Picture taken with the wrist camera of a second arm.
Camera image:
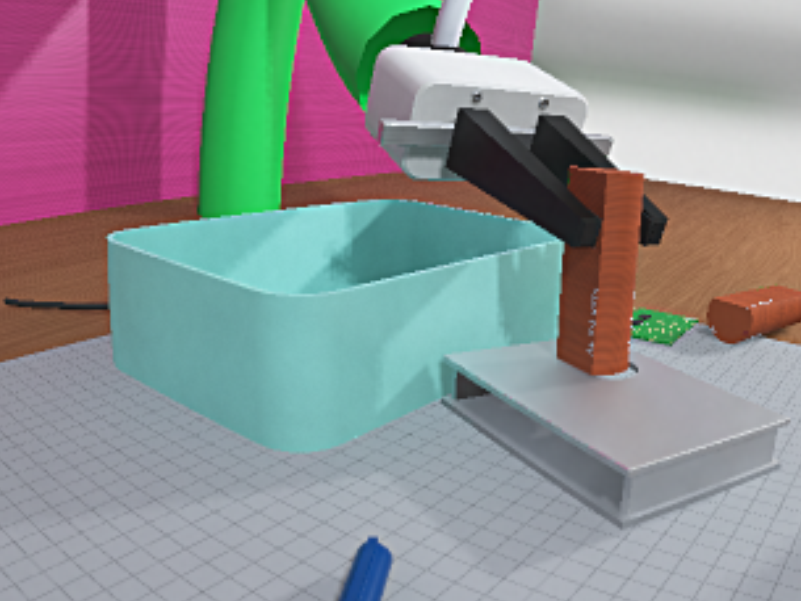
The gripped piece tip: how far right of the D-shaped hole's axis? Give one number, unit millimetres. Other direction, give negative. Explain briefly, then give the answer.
Tip at (591, 363), D-shaped hole at (600, 366)
Gap along the axis ≈ 0.8 mm
Pushed straight in, it lands at (590, 365)
Its miss has a component of 9.5 px left
Scale that way ≈ 2.68 px/mm
Offset = 9.5 / 2.68 = 3.5 mm
Final answer: -3.5
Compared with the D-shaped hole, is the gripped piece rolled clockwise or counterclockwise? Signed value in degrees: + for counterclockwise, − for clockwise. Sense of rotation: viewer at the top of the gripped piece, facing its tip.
-3
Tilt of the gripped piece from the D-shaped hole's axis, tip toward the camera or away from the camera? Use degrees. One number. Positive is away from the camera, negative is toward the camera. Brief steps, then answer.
If it were straight, the gripped piece would be seen about 71° from end-on
It's seen about 73° from end-on
Its top leans 73 - 71 = 2° away from the camera, so its tip points toward the camera
Final answer: -2
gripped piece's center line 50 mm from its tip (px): (600, 230)
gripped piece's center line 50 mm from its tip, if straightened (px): (605, 231)
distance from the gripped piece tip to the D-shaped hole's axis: 3.7 mm
